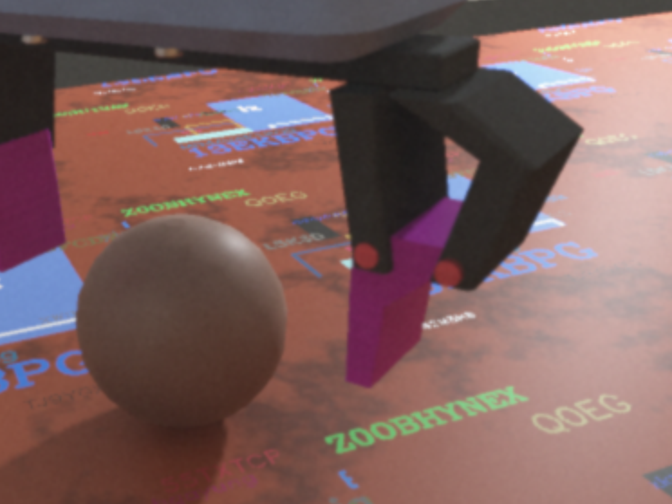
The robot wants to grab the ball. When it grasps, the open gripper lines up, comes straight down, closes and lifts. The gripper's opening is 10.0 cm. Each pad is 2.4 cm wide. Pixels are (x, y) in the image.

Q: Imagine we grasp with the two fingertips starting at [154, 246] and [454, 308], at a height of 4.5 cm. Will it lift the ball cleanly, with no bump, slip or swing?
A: No
